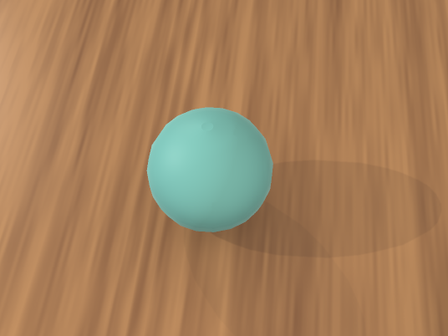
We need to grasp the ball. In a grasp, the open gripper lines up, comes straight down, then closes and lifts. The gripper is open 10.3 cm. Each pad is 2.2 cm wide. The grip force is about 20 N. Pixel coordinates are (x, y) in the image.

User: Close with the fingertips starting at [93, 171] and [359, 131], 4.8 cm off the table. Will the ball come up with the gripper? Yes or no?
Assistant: No
